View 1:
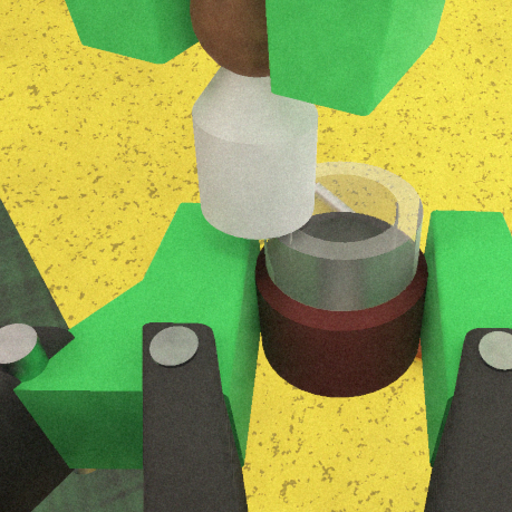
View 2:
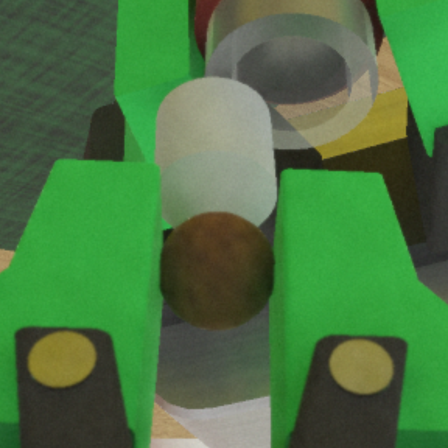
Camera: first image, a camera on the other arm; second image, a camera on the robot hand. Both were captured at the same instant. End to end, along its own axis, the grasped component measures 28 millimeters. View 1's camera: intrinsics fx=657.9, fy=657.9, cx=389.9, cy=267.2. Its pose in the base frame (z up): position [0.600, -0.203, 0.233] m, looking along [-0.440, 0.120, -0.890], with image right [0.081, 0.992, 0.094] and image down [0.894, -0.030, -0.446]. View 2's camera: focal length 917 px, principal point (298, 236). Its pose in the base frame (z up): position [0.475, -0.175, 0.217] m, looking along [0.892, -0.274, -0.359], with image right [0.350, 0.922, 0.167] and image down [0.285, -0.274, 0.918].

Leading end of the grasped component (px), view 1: (258, 207)
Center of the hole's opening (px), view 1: (343, 206)
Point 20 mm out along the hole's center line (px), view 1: (345, 41)
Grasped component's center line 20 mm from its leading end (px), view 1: (254, 37)
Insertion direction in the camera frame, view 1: [-0.06, 0.74, 0.67]
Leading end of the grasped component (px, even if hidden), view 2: (213, 120)
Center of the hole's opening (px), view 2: (291, 86)
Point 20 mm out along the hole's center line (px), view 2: (296, 222)
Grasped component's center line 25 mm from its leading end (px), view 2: (217, 293)
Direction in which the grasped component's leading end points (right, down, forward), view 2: [-0.08, -0.73, 0.68]
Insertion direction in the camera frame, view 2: [-0.03, -0.75, 0.66]
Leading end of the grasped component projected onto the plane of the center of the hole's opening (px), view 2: (213, 117)
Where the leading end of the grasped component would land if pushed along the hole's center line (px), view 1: (258, 210)
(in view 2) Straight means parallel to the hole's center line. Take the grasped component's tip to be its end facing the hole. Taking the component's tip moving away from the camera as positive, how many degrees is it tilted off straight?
1.7°
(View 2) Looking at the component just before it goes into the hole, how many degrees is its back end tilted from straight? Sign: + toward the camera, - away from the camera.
+1.7°
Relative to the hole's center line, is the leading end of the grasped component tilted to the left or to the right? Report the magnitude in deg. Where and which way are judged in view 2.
Left, 2.7 degrees
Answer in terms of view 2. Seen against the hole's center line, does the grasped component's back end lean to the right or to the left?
Right
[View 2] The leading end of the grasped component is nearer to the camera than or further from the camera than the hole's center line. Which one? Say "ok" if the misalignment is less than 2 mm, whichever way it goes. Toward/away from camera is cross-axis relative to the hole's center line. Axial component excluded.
Further
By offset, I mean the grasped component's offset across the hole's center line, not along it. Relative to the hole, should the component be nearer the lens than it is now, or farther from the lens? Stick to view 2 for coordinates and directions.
Nearer
